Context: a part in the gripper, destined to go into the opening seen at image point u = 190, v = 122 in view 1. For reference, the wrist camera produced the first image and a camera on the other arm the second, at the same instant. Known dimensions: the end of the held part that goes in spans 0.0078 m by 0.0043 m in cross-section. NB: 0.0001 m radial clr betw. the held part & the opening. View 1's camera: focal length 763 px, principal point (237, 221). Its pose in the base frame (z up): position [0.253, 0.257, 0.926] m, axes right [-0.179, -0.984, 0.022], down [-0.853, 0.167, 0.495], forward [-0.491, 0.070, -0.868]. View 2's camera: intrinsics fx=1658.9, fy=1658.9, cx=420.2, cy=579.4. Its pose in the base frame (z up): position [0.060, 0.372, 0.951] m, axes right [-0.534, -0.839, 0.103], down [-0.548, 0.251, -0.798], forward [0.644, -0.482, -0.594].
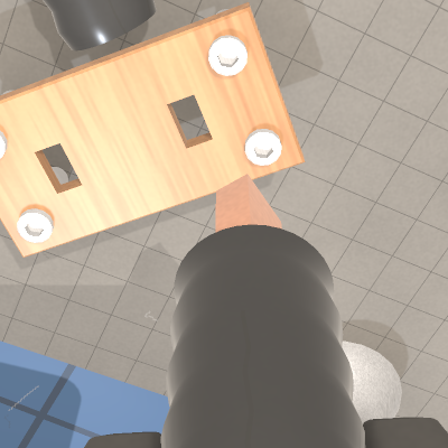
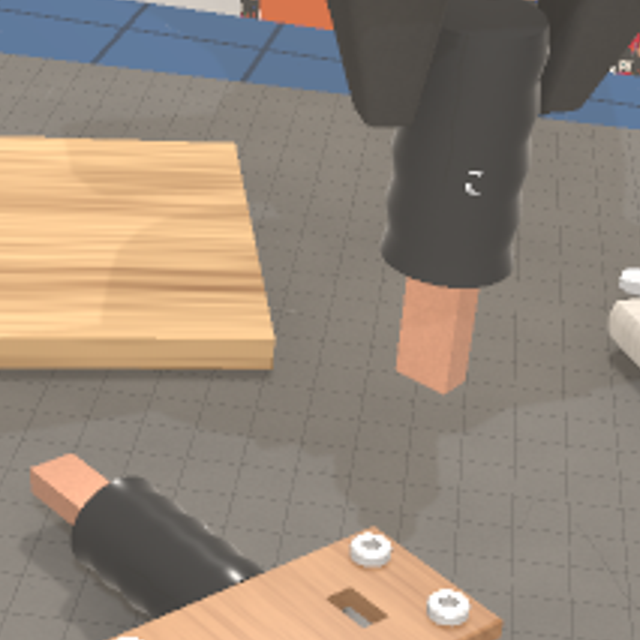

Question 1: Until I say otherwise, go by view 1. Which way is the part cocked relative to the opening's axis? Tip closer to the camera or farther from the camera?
Closer
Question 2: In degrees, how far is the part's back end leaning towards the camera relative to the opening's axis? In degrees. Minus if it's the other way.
-2
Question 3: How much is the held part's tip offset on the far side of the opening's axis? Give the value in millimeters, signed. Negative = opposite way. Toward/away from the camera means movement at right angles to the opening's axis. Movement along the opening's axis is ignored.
-3.1
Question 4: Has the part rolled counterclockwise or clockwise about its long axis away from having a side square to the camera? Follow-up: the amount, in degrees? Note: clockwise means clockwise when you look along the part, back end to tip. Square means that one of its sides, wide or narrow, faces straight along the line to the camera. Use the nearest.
Counterclockwise, 28°
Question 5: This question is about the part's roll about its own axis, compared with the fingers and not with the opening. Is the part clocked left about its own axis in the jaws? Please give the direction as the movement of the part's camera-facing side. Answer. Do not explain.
Yes
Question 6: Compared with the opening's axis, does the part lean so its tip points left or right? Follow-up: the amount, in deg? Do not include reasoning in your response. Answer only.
0°
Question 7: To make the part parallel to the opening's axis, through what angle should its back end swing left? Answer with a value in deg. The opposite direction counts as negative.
0
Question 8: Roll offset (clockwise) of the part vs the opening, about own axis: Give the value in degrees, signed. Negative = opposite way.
-12
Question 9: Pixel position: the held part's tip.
(248, 204)
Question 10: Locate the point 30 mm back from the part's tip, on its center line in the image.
(259, 382)
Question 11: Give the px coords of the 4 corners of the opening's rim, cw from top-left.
(166, 104), (194, 94), (212, 139), (186, 148)
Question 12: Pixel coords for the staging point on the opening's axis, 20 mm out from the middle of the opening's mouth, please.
(185, 177)
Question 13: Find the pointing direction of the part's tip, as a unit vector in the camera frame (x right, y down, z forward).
[-0.02, -0.53, 0.85]
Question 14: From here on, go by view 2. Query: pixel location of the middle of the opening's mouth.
(357, 607)
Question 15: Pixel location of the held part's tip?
(430, 377)
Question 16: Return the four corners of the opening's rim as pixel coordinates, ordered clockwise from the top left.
(325, 598), (350, 586), (389, 616), (363, 628)
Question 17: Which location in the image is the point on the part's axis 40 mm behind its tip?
(471, 75)
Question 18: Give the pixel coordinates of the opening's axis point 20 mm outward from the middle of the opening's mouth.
(369, 485)
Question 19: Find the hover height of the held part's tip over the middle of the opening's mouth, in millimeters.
33.4 mm
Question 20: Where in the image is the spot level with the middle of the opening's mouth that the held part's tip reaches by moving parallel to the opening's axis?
(404, 585)
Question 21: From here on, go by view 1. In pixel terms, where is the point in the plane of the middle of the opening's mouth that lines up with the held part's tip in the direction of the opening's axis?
(241, 104)
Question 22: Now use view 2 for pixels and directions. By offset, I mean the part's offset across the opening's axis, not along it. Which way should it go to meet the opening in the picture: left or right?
Left
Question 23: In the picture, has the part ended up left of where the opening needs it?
No
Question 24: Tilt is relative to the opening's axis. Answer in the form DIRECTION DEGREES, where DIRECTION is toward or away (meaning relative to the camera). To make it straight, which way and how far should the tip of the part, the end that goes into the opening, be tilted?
toward 2
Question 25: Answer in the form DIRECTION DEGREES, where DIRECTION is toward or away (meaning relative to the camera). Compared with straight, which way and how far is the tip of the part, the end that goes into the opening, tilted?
away 2
